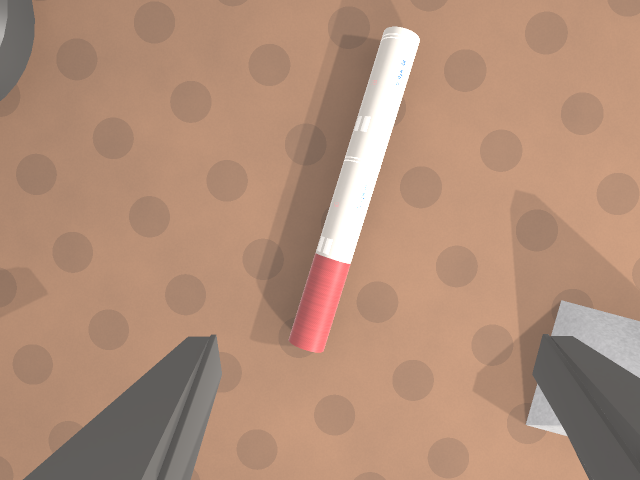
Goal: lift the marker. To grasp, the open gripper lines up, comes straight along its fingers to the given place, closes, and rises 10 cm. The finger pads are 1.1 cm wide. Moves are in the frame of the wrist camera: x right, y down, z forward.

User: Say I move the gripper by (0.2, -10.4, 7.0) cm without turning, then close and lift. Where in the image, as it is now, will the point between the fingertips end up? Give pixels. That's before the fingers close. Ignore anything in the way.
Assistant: (357, 22)

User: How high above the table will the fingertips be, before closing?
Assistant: 3.6 cm

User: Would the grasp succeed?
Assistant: No.

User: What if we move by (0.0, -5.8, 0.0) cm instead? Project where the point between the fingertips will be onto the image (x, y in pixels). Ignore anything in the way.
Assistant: (377, 75)

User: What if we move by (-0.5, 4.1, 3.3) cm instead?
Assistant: (344, 468)

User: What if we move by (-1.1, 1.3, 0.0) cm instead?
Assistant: (322, 414)

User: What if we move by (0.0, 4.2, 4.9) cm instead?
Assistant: (357, 446)

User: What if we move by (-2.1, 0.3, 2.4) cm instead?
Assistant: (284, 341)

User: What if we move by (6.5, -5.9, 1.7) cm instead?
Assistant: (629, 96)

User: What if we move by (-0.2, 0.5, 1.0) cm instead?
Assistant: (363, 363)

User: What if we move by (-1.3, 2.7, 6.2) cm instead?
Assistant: (317, 385)
